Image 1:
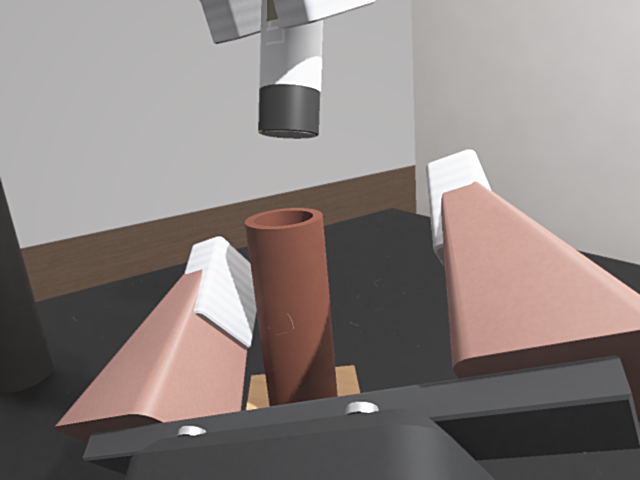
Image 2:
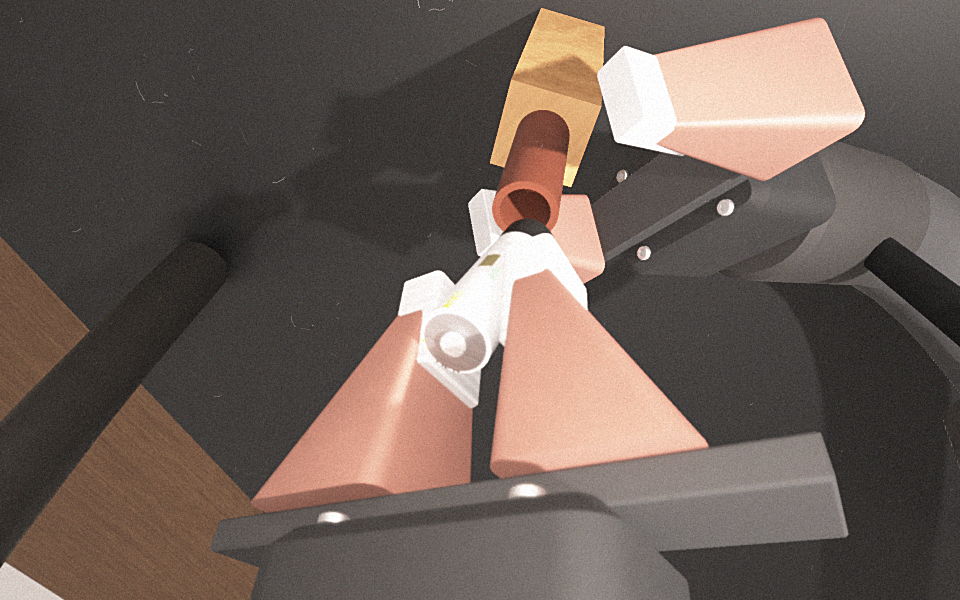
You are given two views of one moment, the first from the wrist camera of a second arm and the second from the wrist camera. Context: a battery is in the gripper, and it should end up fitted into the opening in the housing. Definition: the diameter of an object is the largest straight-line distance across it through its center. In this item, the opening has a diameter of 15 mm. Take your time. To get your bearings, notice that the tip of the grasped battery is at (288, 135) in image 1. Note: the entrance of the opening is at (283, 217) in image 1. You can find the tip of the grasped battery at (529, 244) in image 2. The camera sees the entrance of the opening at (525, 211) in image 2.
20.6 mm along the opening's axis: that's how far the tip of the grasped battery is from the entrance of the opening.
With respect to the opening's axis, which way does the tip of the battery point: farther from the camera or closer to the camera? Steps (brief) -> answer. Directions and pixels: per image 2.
Tip at (529, 244)
50 mm back along its center line: (454, 342)
If it were straight, that would be at (500, 386)
The difference has a component of 26.4 px closer to the camera
At about 3.59 px/mm, that's 26.4 / 3.59 = 7.4 mm
Its rear end leans asin(7.4 / 50) = 9° that way, so its tip points farther from the camera
Final answer: Farther
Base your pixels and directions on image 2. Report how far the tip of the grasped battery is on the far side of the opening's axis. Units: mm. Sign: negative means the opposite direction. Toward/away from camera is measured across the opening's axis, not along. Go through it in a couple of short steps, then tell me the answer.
Image 2: tip at (529, 244), opening at (525, 211)
Image 1: tip at (288, 135), opening at (283, 217)
Let g be the gap along the axis, d the offset away from image 2's camera, and s the offset to the right in image 2
s ≈ 3.0 mm
In image 2 it looks 7.9 mm out along the axis: 0.51 g + 0.86 d - 0.02 s = 7.9
In image 1 it looks 19.2 mm out along the axis: 0.97 g - 0.01 d - 0.25 s = 19.2
Solving: g = 20.5 mm, d = -2.9 mm
Final answer: -2.9
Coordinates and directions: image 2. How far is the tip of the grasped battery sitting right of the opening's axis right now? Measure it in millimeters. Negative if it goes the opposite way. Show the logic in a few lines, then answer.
Tip at (529, 244), opening at (525, 211)
Gap along the axis ≈ 20.6 mm
Pushed straight in, it lands at (537, 204)
Its miss has a component of 10.4 px right
Scale that way ≈ 3.44 px/mm
Offset = 10.4 / 3.44 = 3.0 mm
Final answer: 3.0
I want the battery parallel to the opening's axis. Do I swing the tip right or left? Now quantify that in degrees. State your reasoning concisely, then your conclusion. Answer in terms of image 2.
Tip at (529, 244)
50 mm back along its center line: (454, 342)
If it were straight, that would be at (500, 386)
The difference has a component of 53.3 px left
At about 5.24 px/mm, that's 53.3 / 5.24 = 10.2 mm
Its rear end leans asin(10.2 / 50) = 12° that way, so its tip points right
Final answer: Left, 12°
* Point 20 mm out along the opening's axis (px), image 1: (274, 137)
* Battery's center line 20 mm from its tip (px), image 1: (291, 47)
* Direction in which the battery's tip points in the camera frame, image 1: [-0.04, 1.00, 0.08]
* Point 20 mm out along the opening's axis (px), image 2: (516, 249)
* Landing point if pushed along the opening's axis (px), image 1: (296, 219)
